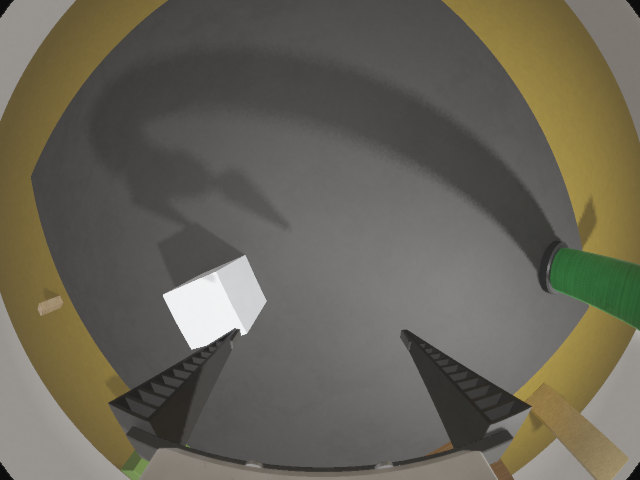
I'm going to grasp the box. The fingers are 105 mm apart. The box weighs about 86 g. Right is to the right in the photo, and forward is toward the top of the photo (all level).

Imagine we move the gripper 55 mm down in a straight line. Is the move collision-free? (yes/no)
yes
